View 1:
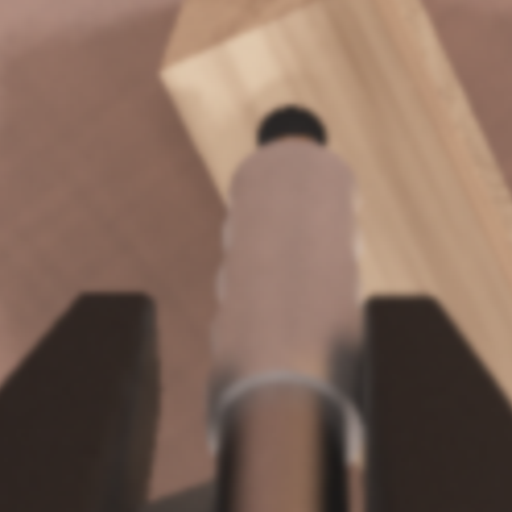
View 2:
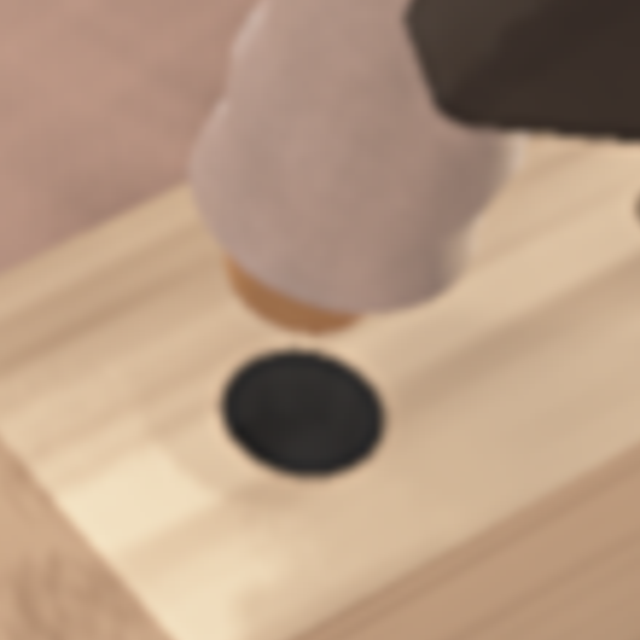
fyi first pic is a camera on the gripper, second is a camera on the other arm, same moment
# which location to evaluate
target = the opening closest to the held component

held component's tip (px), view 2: [297, 279]
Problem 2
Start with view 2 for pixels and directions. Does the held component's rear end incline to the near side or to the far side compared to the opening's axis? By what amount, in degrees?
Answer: 4° to the far side
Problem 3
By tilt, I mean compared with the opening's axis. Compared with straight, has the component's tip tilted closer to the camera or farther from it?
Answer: Closer to the camera.
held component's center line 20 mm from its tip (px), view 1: [290, 278]
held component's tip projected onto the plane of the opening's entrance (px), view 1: [297, 127]
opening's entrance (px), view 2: [302, 412]
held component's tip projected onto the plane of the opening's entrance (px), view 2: [272, 404]
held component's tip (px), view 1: [295, 164]
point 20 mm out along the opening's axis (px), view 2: [352, 171]
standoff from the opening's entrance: 10.8 mm
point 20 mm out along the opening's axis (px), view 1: [286, 213]
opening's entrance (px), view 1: [291, 139]
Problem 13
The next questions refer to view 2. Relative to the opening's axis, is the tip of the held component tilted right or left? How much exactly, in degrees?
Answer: 9° left
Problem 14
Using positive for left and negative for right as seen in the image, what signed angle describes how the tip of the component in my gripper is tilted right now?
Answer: 9°
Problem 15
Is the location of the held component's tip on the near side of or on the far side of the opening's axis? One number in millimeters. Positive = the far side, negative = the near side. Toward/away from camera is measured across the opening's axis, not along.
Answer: 0.1
